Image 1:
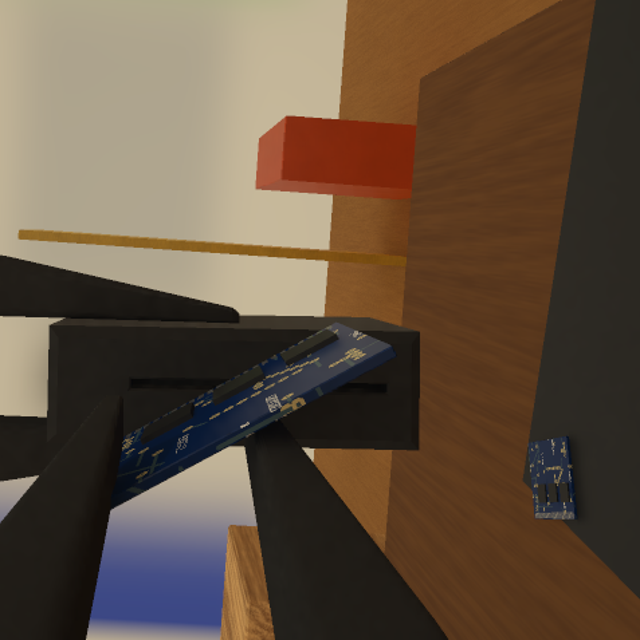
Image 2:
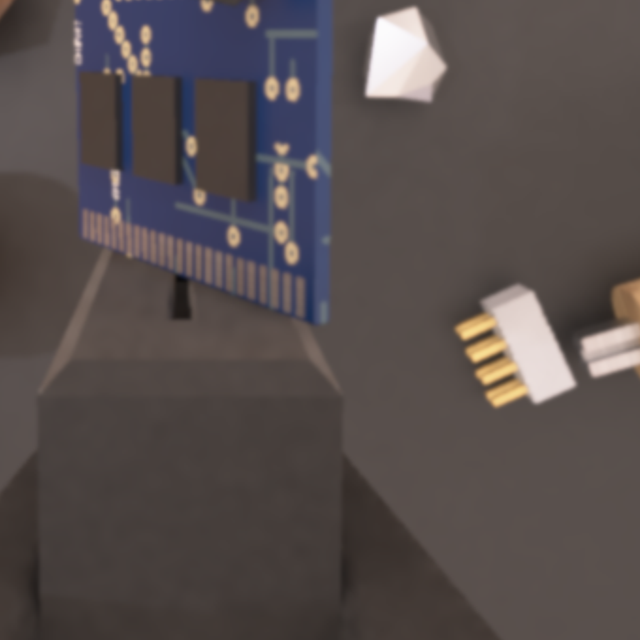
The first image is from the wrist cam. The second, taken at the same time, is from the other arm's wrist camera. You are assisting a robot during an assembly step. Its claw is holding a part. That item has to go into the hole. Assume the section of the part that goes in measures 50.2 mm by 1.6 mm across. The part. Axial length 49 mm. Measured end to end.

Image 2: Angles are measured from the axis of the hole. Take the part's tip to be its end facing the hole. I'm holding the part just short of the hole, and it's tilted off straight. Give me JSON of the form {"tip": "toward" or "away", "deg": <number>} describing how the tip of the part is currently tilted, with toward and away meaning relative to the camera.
{"tip": "away", "deg": 2}

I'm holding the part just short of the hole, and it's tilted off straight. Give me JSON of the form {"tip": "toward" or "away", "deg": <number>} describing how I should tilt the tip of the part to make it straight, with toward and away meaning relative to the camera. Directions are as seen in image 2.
{"tip": "toward", "deg": 2}

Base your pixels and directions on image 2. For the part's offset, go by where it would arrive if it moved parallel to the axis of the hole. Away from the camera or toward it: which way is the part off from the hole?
toward
